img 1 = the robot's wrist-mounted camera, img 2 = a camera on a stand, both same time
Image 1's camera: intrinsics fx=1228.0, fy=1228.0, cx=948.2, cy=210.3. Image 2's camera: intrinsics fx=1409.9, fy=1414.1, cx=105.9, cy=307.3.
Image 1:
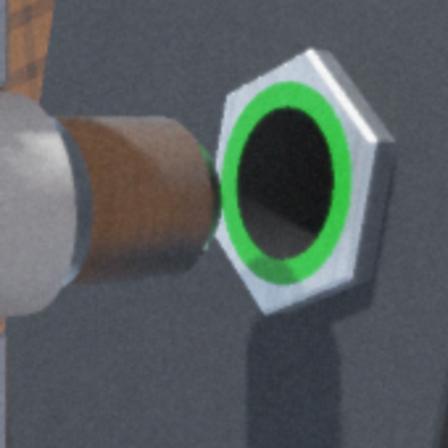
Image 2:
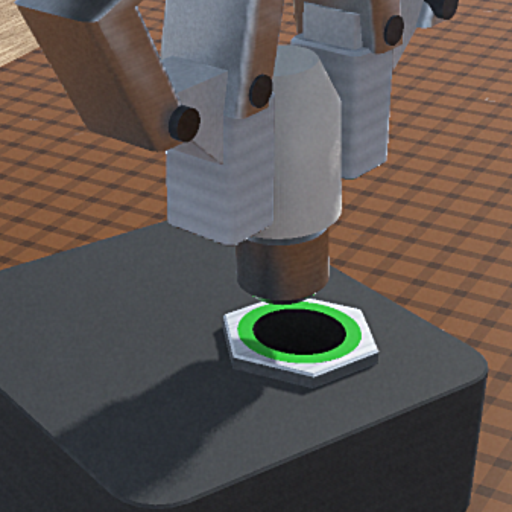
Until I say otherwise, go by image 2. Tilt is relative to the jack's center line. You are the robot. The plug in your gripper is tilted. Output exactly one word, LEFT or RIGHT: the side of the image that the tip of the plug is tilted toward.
RIGHT
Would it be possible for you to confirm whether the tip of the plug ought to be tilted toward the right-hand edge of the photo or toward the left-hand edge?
It ought to be tilted toward the left-hand edge.
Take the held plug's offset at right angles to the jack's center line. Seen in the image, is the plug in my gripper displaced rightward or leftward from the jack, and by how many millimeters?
Leftward, 2.9 mm
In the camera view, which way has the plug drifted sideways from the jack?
To the left
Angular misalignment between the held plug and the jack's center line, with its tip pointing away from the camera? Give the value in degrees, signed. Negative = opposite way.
3
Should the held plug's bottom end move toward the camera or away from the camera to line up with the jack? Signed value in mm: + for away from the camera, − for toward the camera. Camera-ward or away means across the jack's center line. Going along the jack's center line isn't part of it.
-0.2
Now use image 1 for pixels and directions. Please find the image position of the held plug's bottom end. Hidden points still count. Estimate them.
(190, 196)
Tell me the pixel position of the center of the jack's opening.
(284, 183)
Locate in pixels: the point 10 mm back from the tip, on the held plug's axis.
(70, 201)
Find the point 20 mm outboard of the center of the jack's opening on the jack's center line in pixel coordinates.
(56, 172)
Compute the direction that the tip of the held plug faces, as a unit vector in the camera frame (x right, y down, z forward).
[0.48, -0.06, 0.87]
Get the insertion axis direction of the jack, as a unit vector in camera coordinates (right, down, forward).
[0.46, 0.02, 0.89]
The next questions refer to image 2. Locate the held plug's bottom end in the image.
(283, 288)
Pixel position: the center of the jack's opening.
(299, 331)
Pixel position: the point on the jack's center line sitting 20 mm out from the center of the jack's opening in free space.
(306, 218)
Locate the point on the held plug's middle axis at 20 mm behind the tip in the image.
(280, 174)
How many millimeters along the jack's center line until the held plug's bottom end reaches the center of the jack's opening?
7.5 mm
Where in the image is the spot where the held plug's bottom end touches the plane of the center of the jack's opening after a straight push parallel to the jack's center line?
(281, 329)
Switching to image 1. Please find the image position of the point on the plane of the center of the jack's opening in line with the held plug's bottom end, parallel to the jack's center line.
(267, 198)
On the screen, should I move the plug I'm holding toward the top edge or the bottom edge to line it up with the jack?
top
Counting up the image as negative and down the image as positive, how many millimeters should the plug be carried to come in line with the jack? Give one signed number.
-1.6 mm
